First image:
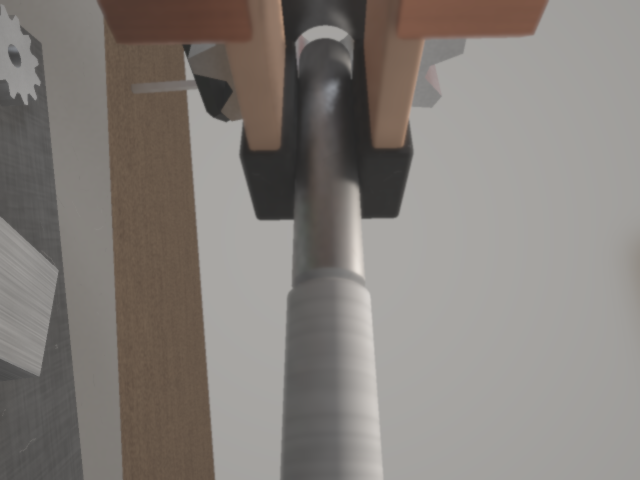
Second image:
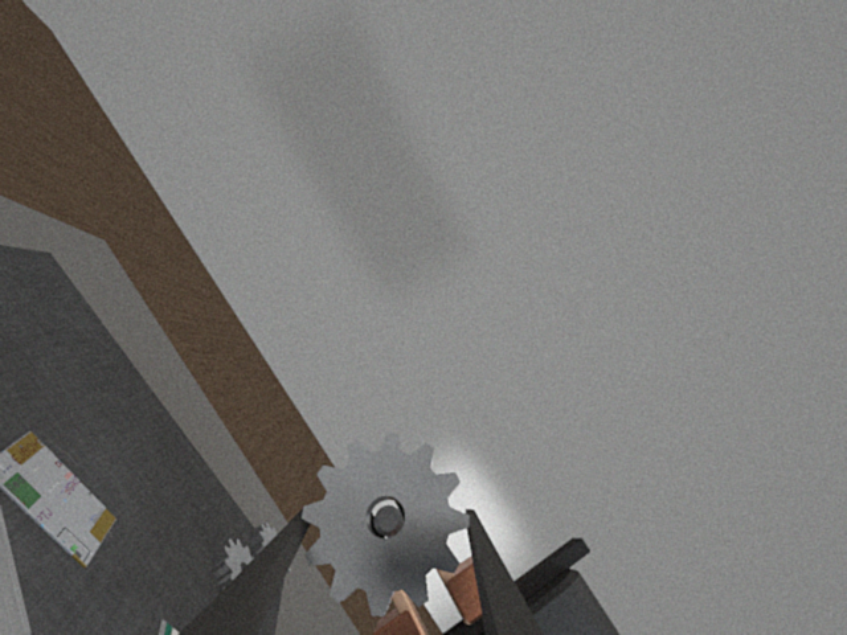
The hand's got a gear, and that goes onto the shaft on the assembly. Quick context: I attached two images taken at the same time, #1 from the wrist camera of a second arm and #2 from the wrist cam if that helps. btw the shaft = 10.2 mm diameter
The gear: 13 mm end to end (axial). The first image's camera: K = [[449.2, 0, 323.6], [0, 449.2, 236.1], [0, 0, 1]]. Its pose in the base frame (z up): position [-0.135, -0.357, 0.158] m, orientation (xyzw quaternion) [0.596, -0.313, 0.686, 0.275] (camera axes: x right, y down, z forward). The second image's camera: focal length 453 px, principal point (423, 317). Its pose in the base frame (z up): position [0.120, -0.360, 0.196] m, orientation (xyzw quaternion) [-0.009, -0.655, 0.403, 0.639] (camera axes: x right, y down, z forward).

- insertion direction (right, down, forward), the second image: [0.00, 0.47, 0.88]
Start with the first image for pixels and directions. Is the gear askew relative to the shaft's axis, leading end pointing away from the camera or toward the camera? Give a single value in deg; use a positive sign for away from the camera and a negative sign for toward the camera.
0
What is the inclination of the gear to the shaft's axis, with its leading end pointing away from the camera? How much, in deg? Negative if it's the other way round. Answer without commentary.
0
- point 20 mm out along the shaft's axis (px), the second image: (383, 515)
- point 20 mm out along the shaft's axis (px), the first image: (323, 1)
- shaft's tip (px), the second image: (387, 519)
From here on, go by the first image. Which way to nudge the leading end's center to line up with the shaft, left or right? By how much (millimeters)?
0 mm
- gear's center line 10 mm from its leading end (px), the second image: (386, 517)
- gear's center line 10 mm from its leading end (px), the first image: (324, 26)
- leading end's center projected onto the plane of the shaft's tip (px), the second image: (388, 519)
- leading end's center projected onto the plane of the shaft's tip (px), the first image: (325, 56)
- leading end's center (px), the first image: (325, 56)
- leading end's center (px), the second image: (388, 519)
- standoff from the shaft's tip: 0 mm
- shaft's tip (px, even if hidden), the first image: (324, 56)
